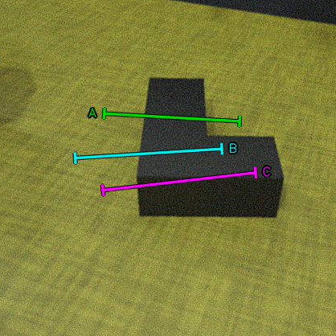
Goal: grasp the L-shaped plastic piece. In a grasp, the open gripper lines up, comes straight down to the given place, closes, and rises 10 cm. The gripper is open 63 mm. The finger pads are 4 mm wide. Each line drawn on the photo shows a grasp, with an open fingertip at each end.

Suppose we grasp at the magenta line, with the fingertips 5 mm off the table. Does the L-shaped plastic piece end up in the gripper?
No.
